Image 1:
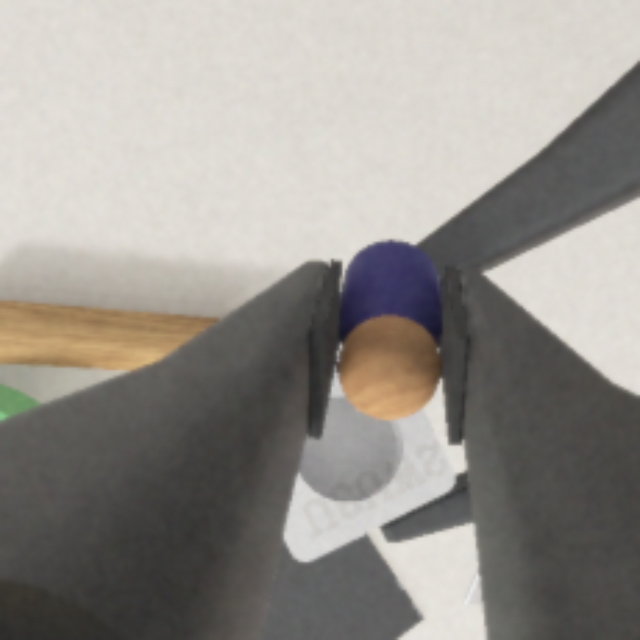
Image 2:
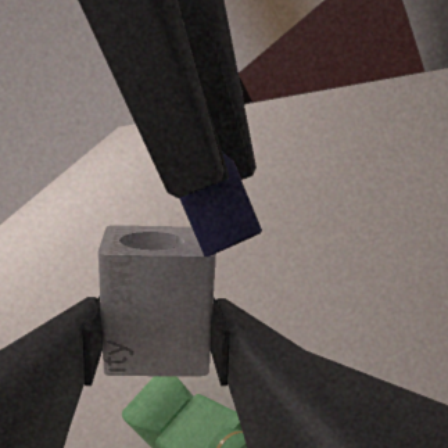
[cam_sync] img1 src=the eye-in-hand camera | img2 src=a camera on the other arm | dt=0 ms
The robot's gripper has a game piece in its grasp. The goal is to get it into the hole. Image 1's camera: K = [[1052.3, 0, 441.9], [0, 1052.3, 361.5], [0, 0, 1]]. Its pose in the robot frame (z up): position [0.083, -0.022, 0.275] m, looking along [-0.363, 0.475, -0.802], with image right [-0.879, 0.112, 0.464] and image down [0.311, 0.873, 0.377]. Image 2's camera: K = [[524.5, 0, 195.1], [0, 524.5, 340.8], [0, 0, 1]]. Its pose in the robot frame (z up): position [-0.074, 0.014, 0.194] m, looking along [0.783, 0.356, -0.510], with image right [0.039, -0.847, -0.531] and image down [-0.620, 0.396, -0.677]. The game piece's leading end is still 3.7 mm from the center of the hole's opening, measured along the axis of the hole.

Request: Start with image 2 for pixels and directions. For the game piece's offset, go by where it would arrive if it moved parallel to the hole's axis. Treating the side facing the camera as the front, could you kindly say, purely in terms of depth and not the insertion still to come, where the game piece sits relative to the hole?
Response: In front of it

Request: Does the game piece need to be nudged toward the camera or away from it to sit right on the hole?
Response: Away from it

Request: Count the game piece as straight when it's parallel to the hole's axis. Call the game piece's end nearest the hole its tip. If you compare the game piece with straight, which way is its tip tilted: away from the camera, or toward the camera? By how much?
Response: Toward the camera, 18 degrees

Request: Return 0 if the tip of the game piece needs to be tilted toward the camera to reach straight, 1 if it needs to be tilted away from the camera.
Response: 1

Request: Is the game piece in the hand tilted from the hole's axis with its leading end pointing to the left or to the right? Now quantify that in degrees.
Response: 26° right

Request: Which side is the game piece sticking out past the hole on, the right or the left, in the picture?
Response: right

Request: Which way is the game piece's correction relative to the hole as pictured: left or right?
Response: Left
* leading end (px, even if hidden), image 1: [391, 285]
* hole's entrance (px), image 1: [348, 446]
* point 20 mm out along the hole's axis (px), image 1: [356, 442]
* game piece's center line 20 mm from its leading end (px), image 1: [390, 339]
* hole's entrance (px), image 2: [152, 240]
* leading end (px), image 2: [233, 245]
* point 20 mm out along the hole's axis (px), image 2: [152, 155]
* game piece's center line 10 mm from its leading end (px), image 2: [215, 202]
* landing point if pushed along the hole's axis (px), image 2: [232, 261]
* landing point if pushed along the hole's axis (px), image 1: [389, 289]

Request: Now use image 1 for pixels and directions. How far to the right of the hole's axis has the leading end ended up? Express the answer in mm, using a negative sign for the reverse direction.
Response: +5.9

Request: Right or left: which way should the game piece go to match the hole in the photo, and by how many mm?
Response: Left, 5.9 mm

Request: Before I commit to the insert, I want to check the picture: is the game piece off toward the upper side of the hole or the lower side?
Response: It's off toward the upper side in the picture.

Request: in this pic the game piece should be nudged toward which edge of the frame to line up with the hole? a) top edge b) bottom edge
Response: b
